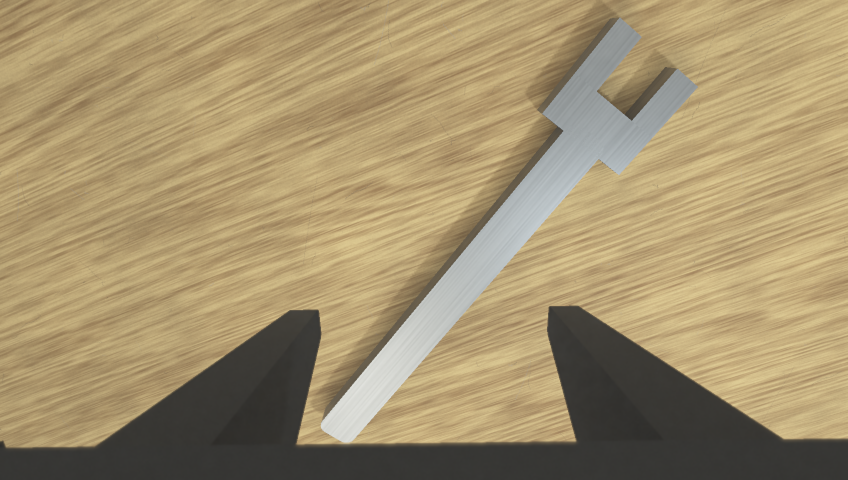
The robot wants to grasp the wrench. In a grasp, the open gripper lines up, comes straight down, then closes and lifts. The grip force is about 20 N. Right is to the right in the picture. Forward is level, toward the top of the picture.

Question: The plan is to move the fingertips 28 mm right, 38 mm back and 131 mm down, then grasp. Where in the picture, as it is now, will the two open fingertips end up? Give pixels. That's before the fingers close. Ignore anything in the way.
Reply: (435, 254) and (543, 253)

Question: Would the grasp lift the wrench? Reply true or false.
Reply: false

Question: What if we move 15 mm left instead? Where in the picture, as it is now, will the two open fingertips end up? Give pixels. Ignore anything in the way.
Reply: (256, 321) and (483, 318)

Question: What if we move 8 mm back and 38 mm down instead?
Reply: (346, 282) and (519, 279)

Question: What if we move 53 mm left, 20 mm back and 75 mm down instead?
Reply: (220, 268) and (358, 266)

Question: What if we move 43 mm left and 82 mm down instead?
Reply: (247, 211) and (385, 208)
